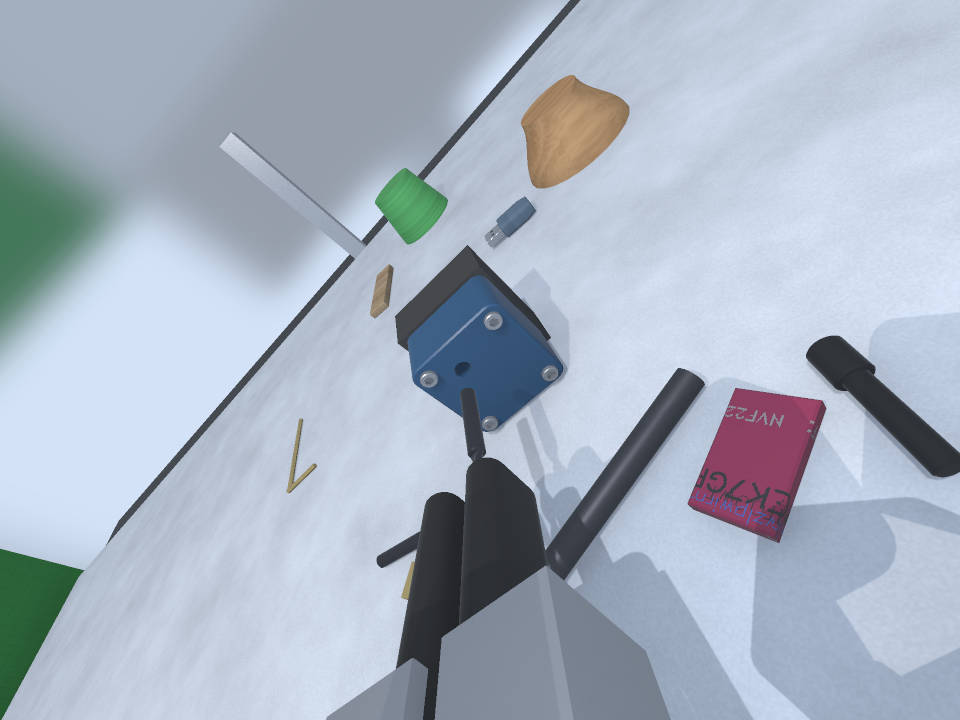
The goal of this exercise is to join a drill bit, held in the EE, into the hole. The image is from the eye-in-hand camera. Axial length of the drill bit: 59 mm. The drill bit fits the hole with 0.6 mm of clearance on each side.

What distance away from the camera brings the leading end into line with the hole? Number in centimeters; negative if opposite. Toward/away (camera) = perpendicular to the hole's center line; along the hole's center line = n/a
+0.14

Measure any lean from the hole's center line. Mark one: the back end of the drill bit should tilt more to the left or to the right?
right

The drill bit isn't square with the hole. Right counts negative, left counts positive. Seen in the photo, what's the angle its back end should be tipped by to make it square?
-5°
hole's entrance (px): [463, 369]
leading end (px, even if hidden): [467, 392]
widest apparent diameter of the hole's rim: 18 px
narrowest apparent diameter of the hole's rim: 15 px
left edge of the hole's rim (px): [454, 372]
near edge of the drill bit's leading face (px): [466, 388]
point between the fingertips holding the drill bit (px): [479, 503]
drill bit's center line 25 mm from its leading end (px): [476, 449]
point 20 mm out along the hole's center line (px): [474, 404]
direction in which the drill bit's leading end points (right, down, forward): [-0.12, -0.57, 0.81]
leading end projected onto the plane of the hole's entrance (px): [459, 367]
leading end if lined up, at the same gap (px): [471, 395]
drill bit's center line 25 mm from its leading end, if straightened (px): [483, 447]
